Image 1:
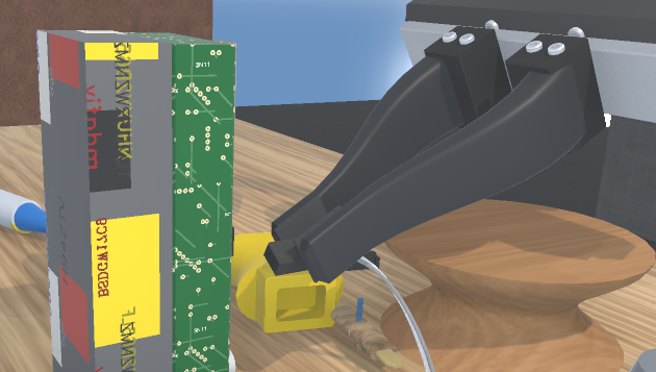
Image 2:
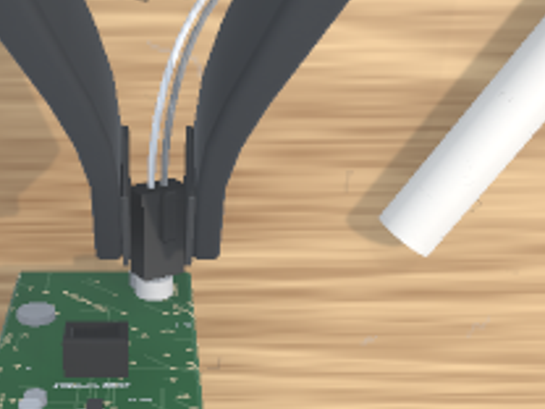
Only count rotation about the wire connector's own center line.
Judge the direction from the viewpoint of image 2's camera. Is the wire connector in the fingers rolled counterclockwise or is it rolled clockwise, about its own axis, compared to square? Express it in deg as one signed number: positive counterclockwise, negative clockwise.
30
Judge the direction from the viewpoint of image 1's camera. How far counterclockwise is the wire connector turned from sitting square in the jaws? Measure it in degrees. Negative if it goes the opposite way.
-30
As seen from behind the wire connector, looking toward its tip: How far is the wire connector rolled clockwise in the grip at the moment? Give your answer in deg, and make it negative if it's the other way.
-30
